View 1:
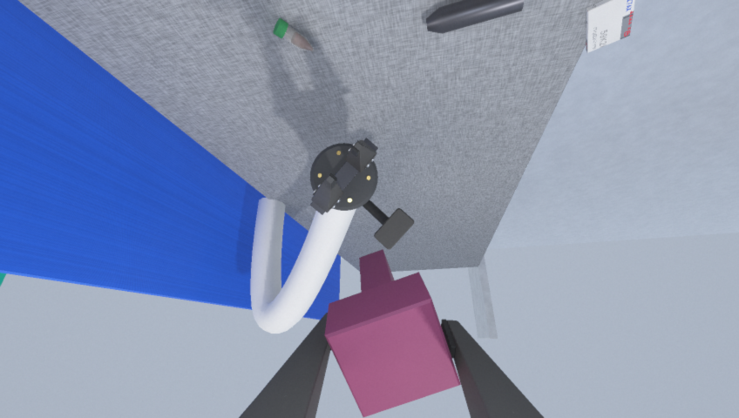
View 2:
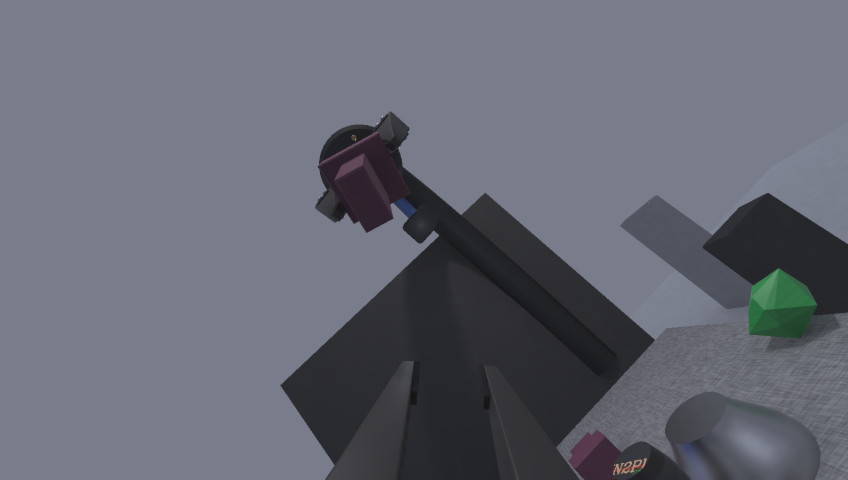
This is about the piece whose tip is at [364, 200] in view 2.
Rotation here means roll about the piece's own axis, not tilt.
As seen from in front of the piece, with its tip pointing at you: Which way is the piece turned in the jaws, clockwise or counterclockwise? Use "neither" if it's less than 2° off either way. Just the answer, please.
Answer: clockwise

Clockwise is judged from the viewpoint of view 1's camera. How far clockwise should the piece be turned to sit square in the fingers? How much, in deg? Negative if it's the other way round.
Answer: 22
